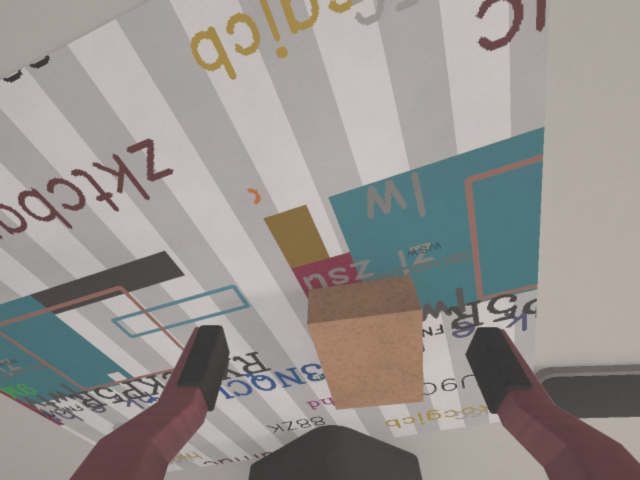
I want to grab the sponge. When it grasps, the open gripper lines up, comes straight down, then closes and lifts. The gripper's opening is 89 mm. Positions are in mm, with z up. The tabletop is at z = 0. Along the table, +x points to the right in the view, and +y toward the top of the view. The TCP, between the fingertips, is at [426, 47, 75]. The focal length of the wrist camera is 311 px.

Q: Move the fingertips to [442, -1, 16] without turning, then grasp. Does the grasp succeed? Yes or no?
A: Yes

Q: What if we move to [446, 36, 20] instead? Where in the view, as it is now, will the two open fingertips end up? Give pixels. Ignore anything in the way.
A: [294, 266] and [462, 267]

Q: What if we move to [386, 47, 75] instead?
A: [118, 338] and [360, 340]

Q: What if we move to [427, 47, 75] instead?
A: [229, 339] and [472, 341]

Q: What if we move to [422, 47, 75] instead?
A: [215, 337] and [457, 339]
